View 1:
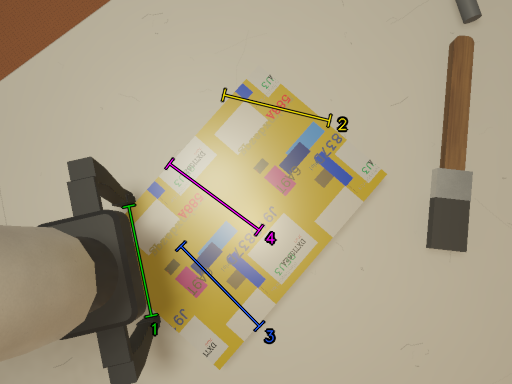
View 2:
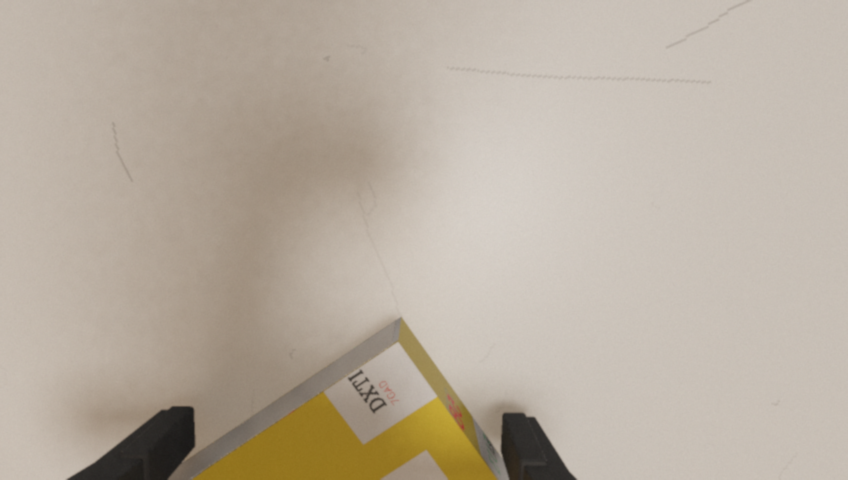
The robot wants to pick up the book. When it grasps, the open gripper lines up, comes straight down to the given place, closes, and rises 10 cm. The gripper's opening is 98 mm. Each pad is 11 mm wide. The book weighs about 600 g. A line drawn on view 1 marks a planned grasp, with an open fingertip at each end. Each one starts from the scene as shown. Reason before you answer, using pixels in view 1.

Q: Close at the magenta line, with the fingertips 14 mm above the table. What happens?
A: Open fingertips: (169, 163) and (259, 230)
Way in: a finger hits the book at (270, 229).
Answer: A finger hits the book on the way in.

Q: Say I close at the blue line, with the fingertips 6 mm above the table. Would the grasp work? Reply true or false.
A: Open fingertips: (180, 246) and (259, 326)
Way in: a finger hits the book at (166, 245).
Answer: false
